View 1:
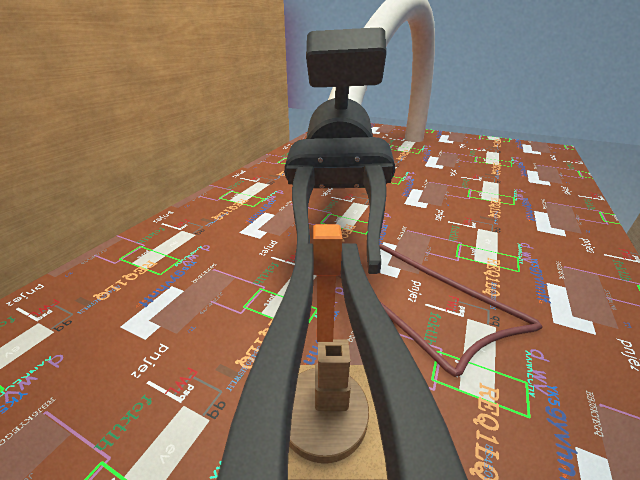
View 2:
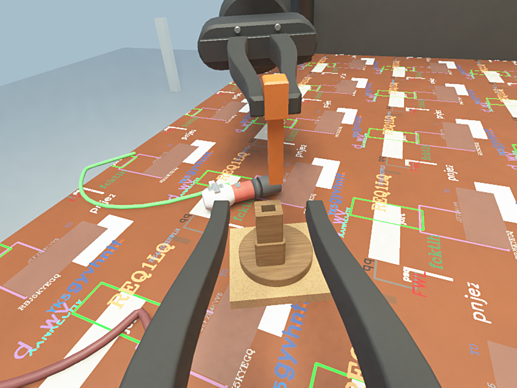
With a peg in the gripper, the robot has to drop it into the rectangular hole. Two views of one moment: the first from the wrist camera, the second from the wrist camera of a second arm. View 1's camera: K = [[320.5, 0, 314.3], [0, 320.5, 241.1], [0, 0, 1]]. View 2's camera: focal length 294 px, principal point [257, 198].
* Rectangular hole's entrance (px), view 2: [268, 207]
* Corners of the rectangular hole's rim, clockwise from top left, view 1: [325, 345], [341, 345], [342, 355], [326, 355]
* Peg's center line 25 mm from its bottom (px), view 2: [275, 149]
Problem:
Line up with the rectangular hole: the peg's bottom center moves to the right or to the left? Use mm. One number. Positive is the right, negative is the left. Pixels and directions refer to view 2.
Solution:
-5
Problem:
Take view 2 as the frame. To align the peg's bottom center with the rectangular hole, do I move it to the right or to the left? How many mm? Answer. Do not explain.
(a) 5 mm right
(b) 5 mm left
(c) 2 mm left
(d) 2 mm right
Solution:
b
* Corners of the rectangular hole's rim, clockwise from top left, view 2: [261, 205], [274, 204], [275, 210], [261, 211]
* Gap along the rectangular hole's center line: 18 mm
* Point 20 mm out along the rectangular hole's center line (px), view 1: [334, 328]
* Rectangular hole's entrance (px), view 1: [333, 350]
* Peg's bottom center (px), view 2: [275, 181]
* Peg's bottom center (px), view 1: [324, 337]
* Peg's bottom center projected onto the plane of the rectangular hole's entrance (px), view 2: [275, 202]
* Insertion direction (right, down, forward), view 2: [0.05, 0.79, 0.62]
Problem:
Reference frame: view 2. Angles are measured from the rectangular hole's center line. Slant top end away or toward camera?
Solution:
away
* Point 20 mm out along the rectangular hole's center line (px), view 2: [267, 184]
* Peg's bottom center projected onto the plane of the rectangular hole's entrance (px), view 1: [324, 357]
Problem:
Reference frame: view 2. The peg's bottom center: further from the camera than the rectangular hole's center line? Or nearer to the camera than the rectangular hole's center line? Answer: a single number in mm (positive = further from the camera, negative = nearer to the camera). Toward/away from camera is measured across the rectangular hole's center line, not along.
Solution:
6
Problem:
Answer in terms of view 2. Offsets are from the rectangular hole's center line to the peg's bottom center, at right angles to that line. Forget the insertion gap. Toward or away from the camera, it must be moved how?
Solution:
Toward the camera
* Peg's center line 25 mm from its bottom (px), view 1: [325, 303]
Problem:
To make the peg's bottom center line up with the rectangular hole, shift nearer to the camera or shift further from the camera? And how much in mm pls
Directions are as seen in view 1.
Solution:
Further, 6 mm
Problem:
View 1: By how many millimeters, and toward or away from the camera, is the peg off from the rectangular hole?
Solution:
6 mm toward the camera.
